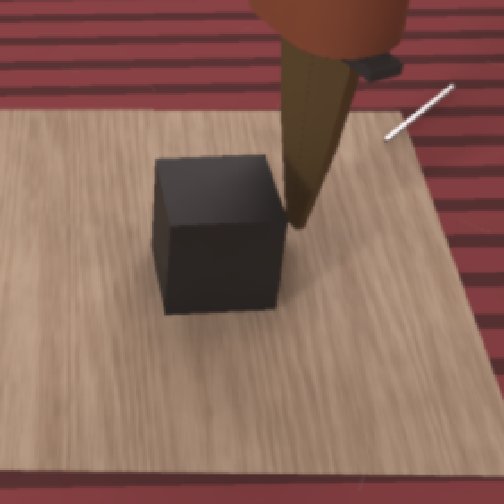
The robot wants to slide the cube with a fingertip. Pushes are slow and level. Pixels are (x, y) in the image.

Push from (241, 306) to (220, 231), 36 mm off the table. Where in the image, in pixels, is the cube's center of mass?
(215, 234)

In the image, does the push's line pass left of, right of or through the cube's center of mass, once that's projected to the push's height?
Through it

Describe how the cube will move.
It slides along with almost no turn.
